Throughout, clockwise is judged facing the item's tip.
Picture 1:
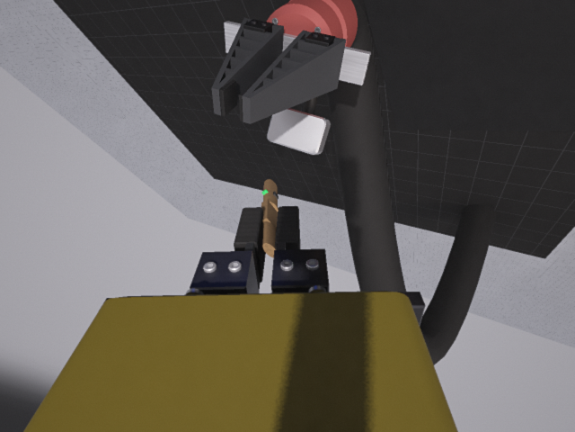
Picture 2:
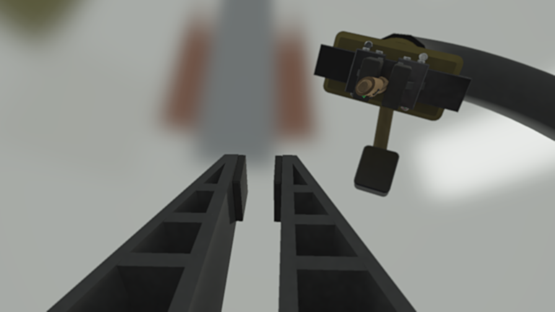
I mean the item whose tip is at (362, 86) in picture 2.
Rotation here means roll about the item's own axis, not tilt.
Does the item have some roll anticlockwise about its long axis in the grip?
No
